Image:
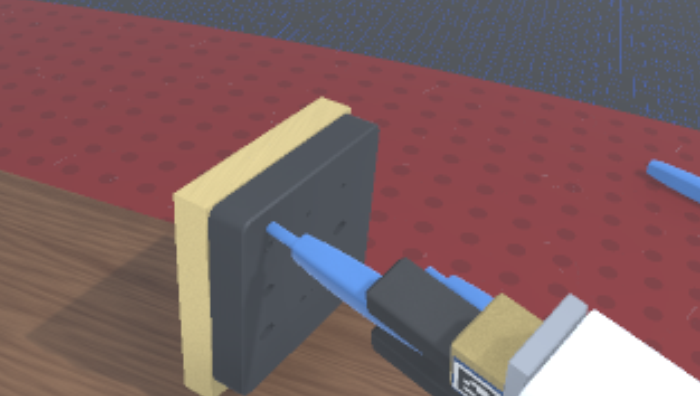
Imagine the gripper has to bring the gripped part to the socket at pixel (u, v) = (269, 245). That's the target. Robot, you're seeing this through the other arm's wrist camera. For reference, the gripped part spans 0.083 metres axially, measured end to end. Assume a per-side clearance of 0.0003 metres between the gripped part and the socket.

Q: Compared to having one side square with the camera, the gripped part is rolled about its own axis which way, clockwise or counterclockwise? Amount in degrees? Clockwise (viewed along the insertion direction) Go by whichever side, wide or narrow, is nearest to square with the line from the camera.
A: Can't tell exactly from this view: probably between 88° clockwise and 12° clockwise. A closer look or another angle would help.
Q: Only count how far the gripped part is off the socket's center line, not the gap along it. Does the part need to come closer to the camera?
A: No.
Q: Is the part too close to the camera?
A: Yes.
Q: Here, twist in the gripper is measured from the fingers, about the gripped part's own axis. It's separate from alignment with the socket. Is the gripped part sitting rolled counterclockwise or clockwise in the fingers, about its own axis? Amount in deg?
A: Hard to tell from this view: somewhere between 34° clockwise and 42° counterclockwise. I'd look again from closer, or from another side.
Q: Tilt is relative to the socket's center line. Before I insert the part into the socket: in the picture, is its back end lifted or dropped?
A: Dropped
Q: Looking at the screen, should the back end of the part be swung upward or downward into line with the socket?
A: upward
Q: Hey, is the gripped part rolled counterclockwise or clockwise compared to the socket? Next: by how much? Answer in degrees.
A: Can't tell exactly from this view: somewhere between 36° clockwise and 40° counterclockwise. A closer look or another angle would help.
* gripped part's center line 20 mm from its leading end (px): [318, 258]
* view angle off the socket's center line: 63°
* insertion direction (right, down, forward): [-0.82, -0.36, 0.43]
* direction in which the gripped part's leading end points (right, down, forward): [-0.76, -0.50, 0.43]
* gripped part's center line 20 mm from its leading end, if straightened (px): [322, 250]
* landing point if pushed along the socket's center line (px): [268, 225]
